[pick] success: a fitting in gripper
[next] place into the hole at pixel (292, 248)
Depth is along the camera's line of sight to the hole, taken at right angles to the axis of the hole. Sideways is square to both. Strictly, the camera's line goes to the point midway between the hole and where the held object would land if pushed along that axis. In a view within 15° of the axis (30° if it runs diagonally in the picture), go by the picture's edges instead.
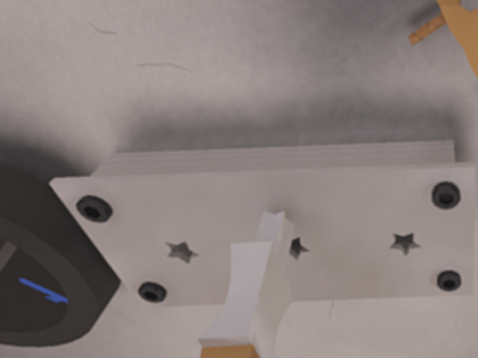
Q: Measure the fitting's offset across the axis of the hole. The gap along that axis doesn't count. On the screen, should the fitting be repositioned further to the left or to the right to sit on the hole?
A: It should be repositioned further to the right.
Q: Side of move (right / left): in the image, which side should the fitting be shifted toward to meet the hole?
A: Right
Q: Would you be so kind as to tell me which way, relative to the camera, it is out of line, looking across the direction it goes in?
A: Toward the camera
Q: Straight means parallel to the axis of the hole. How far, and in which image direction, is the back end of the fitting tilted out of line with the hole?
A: 3.9° to the right
